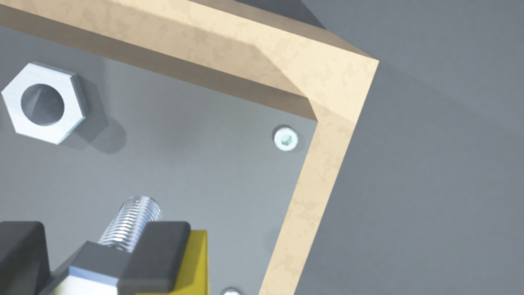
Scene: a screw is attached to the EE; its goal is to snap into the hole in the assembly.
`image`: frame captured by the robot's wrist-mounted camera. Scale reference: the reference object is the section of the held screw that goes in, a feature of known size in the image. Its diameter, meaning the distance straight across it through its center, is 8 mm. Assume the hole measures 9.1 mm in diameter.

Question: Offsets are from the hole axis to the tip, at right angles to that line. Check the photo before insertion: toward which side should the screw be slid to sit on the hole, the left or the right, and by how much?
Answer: The left, 22.8 mm

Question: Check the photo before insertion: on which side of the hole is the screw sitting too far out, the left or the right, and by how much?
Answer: The right, 22.8 mm

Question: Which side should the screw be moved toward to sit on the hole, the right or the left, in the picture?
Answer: left

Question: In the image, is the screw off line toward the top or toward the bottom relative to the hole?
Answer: Toward the bottom

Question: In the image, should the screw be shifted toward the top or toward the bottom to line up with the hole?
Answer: Toward the top

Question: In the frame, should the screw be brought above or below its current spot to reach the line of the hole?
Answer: Above
